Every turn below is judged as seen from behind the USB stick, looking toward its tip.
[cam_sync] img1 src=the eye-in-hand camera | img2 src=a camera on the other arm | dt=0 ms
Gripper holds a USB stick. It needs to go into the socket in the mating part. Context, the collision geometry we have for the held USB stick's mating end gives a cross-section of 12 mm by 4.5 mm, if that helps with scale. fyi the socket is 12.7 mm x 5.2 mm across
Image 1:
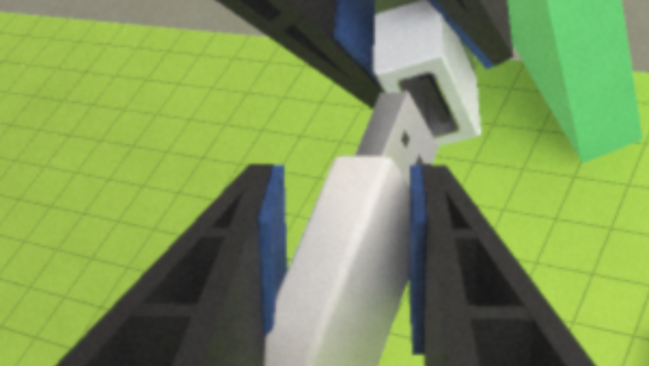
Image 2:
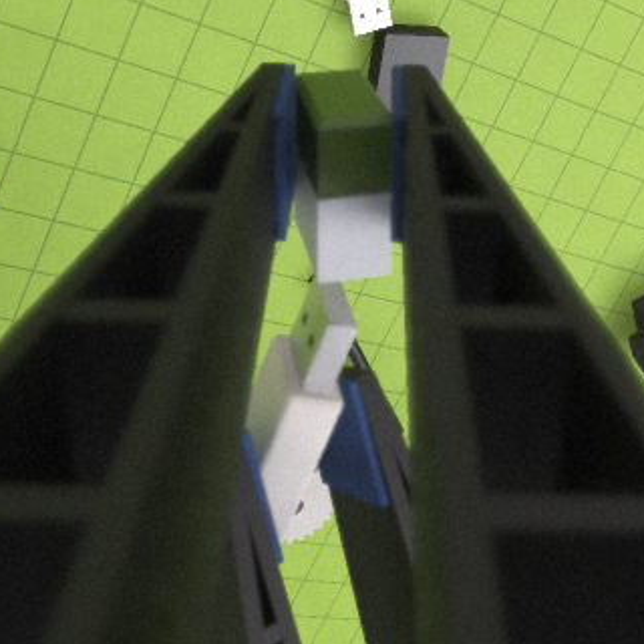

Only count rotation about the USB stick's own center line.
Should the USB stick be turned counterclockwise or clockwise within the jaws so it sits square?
Clockwise
